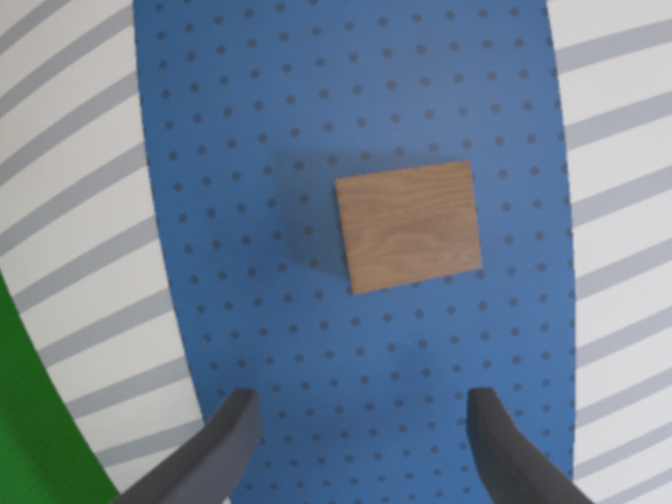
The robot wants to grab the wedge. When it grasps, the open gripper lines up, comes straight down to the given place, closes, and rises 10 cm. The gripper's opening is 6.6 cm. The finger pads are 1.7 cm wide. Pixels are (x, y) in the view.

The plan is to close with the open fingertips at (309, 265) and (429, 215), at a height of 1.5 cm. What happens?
It slips out of the fingers as they lift.
